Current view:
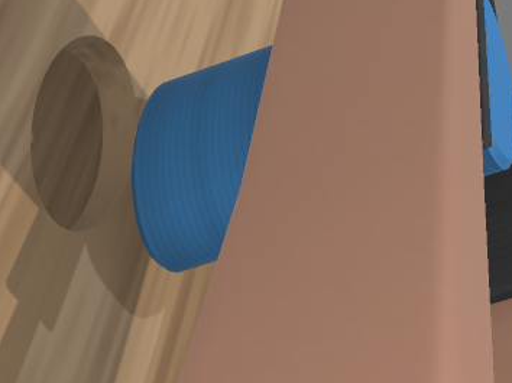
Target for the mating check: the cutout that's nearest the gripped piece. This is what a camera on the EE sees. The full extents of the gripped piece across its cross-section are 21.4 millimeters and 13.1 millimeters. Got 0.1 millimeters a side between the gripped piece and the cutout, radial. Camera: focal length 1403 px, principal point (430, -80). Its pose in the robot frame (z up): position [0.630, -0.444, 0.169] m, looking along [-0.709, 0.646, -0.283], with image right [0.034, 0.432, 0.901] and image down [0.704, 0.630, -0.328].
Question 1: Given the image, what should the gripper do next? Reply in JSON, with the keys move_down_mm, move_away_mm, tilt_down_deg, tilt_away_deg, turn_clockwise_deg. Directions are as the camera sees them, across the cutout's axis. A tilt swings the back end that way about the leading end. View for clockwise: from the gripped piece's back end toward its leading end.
{"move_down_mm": -6.1, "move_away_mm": -4.2, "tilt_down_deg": 0, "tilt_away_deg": -5, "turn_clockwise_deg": 0}
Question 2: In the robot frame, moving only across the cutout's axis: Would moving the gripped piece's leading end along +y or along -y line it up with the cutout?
-y
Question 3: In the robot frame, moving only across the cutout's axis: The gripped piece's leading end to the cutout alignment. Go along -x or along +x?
-x
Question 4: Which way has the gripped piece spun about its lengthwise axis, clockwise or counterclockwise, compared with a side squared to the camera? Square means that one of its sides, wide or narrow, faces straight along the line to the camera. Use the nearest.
counterclockwise
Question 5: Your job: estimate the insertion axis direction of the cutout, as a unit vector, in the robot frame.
[0.00, 0.00, -1.00]
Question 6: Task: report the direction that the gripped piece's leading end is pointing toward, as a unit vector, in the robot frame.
[0.06, -0.06, -1.00]
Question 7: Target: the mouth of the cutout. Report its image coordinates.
(87, 128)
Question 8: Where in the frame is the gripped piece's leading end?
(169, 174)
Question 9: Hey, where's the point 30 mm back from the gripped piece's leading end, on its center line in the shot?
(482, 70)
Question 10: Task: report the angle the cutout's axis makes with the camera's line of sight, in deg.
58°
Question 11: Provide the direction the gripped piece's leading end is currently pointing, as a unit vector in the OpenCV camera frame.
[-0.92, 0.33, 0.20]
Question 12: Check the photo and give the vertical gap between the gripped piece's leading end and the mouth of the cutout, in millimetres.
4 mm
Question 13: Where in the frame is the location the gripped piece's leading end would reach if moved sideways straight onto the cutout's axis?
(125, 115)
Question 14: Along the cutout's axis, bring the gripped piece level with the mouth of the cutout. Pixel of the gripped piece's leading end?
(132, 186)
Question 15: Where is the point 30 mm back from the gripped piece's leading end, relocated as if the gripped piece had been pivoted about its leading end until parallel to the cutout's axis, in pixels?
(475, 74)
